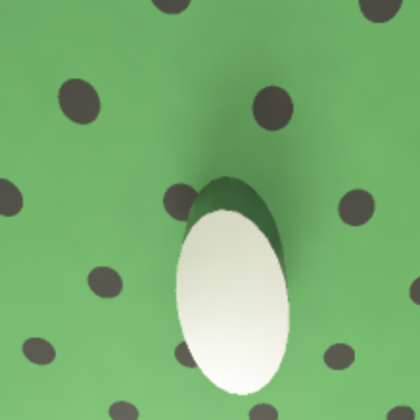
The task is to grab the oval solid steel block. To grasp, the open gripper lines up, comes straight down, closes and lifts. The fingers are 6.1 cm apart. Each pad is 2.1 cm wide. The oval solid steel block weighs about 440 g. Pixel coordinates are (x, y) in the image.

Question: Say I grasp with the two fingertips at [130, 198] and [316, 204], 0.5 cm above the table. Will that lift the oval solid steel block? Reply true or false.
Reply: true
